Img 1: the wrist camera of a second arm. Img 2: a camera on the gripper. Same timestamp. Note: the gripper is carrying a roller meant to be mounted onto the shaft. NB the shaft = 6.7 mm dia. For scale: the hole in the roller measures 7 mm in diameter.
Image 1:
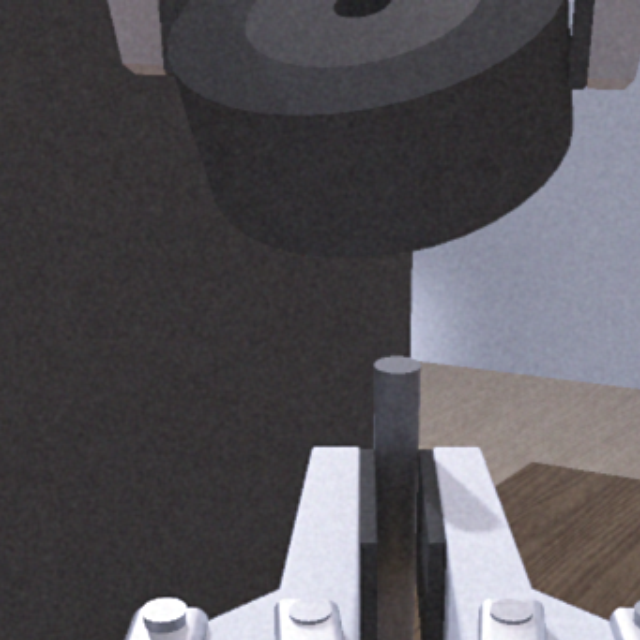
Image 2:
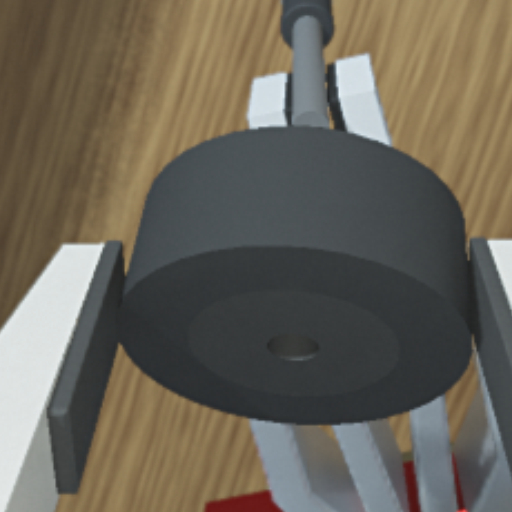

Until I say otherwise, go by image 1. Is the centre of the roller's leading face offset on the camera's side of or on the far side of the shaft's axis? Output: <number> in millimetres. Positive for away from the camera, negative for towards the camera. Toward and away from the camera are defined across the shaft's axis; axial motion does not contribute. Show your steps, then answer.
Image 1: leading end at x=388, y=148, shaft at x=397, y=364
Image 2: leading end at x=304, y=227, shaft at x=310, y=128
Let g be the gap along the axis, d the offset away from image 1's camera, and s the offset to the right in image 1
s ≈ -1.6 mm
In image 1 it looks 27.5 mm out along the axis: 0.94 g + 0.35 d = 27.5
In image 2 it looks 14.5 mm out along the axis: 0.44 g - 0.89 d - 0.16 s = 14.5
Solving: g = 29.7 mm, d = -1.3 mm
So: -1.3
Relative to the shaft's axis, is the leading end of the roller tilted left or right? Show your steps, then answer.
Leading end at x=388, y=148
10 mm back along its center line: x=375, y=75
If it were straight, that would be at x=389, y=64
The difference has a component of 13.4 px left
At about 8.16 px/mm, that's 13.4 / 8.16 = 1.6 mm
Its back end leans asin(1.6 / 10) = 9° that way, so its leading end points right
So: right
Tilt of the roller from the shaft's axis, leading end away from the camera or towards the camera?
away
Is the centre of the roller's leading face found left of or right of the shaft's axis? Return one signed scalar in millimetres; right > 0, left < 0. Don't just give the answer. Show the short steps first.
Leading end at x=388, y=148, shaft at x=397, y=364
Gap along the axis ≈ 29.9 mm
Pushed straight on, it lands at x=386, y=367
Its miss has a component of 11.2 px left
Scale that way ≈ 7.06 px/mm
Offset = 11.2 / 7.06 = 1.6 mm
So: -1.6
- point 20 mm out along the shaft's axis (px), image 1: x=399, y=223
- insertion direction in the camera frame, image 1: [0.00, 0.87, 0.49]
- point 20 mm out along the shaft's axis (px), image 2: x=312, y=184
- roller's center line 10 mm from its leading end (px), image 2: x=299, y=287
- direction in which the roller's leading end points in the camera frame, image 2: [0.06, -0.69, 0.72]
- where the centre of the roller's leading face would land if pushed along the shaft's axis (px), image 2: x=303, y=136
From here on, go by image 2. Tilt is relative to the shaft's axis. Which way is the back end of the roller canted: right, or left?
It's canted left.
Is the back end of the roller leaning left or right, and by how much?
Left, 5°
